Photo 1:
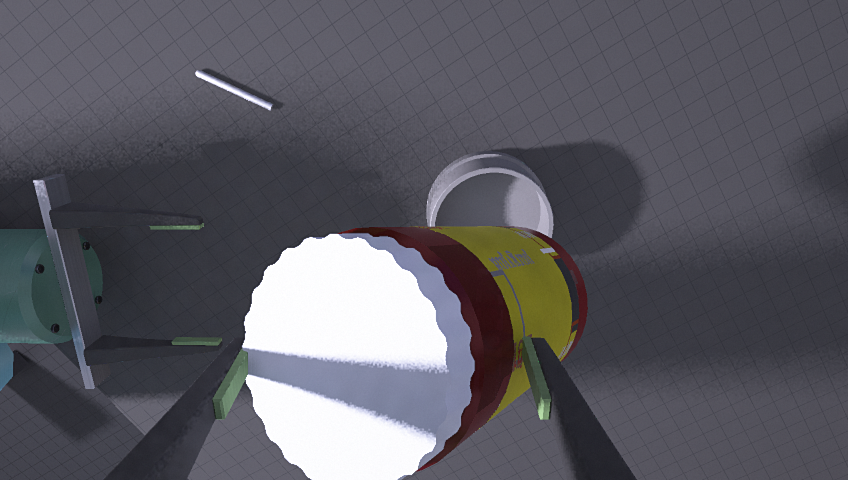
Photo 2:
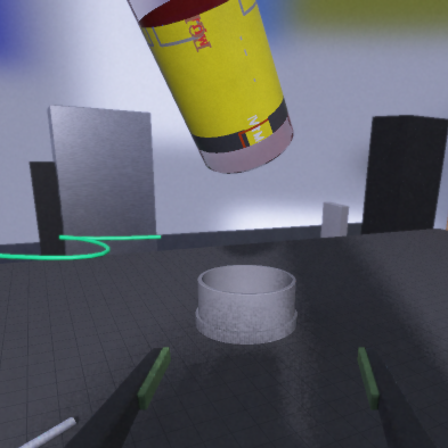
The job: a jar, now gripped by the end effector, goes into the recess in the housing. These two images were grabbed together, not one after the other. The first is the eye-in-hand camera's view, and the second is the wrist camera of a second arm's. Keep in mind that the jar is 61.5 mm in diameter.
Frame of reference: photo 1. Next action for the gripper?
Tilt the jar's rear end 21 degrees right and 27 degrees to the far side, pivoting on its leading end. Then guide it straight in.

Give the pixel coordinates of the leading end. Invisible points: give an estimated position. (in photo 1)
(513, 300)

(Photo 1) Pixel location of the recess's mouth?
(491, 228)

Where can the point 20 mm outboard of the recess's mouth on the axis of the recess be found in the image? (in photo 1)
(495, 240)

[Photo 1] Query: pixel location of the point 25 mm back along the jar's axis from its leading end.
(490, 308)

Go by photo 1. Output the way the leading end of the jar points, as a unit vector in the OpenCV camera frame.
[0.48, -0.02, 0.88]

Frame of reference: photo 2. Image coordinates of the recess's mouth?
(247, 277)

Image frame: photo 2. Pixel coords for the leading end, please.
(249, 147)

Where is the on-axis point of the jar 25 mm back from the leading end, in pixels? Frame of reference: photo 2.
(235, 111)

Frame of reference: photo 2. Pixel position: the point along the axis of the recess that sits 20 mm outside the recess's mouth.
(248, 251)

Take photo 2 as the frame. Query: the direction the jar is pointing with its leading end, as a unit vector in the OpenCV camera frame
[0.27, 0.67, 0.70]

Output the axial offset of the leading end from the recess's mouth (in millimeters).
90.2 mm

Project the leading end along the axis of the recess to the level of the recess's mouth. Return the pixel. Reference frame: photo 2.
(246, 278)

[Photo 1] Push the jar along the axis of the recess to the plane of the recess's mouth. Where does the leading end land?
(489, 227)

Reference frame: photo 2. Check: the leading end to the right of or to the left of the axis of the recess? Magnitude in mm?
Left, 0.5 mm

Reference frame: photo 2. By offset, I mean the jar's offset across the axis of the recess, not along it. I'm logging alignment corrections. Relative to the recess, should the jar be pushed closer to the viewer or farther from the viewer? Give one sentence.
It should be pushed farther from the viewer.

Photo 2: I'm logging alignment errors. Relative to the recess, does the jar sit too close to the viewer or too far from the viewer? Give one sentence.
It sits too close to the viewer.
